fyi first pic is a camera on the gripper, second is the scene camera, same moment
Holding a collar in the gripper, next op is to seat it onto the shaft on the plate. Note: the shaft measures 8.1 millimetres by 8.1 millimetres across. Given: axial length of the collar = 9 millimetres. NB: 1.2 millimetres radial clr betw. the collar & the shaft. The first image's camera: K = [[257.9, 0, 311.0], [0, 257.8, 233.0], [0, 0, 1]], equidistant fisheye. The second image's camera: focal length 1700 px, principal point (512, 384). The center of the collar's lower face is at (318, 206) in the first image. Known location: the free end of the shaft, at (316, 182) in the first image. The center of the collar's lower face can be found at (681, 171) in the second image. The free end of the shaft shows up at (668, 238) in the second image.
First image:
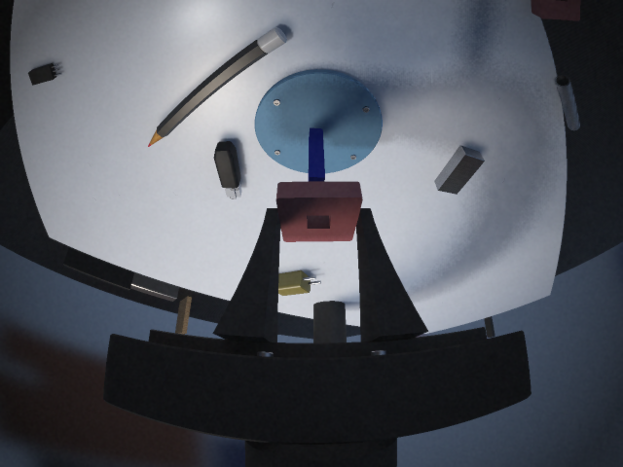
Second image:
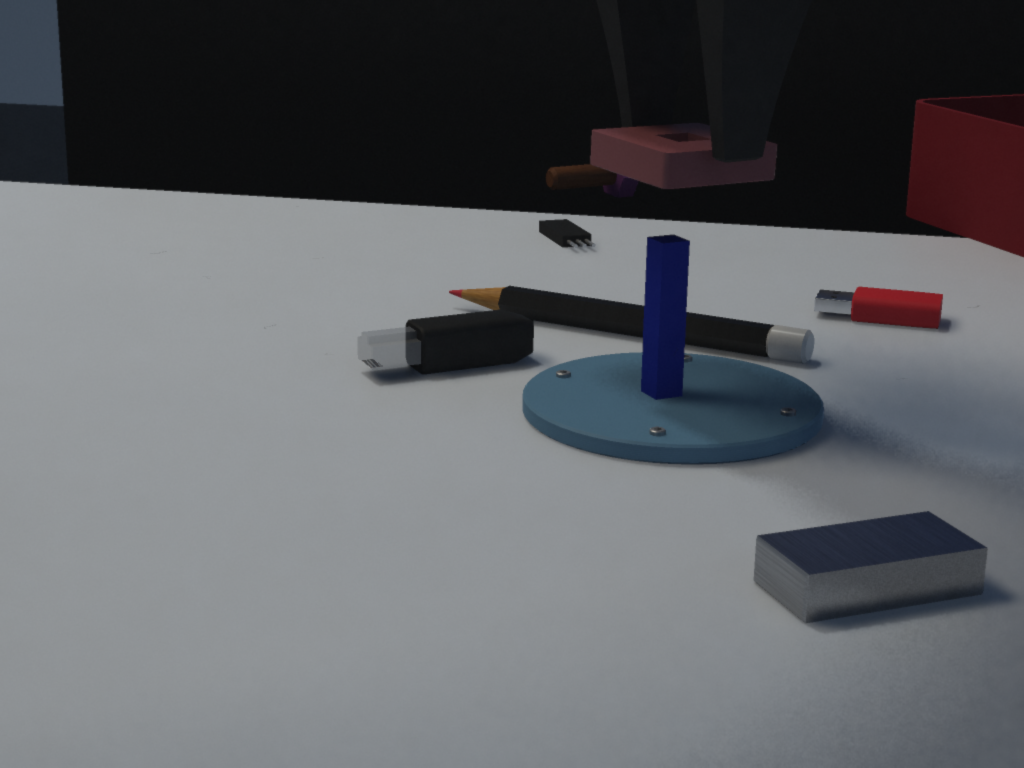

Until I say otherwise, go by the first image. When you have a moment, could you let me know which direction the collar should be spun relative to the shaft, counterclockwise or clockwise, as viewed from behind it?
Clockwise
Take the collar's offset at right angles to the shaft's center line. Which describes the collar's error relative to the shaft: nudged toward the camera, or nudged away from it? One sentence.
It's nudged toward the camera.
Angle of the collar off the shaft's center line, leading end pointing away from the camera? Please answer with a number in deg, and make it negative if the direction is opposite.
+0.7
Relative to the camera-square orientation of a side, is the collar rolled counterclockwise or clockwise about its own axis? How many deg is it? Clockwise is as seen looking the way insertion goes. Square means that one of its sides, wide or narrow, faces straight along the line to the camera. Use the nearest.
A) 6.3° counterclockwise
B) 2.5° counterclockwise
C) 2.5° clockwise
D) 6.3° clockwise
C
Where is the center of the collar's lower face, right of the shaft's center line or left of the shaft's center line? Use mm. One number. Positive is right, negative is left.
+1
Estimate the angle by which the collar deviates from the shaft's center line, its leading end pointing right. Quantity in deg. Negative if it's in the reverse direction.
-0.9
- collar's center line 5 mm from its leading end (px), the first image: (318, 215)
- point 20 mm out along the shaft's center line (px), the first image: (317, 214)
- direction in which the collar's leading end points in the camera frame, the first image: [-0.01, -0.85, 0.53]
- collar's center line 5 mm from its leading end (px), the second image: (682, 152)
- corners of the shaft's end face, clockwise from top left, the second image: (647, 236), (673, 234), (689, 240), (662, 243)
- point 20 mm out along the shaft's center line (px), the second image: (671, 162)
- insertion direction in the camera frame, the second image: [-0.02, 0.95, 0.31]
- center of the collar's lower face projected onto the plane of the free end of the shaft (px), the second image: (678, 238)
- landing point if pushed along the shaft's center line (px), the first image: (317, 179)
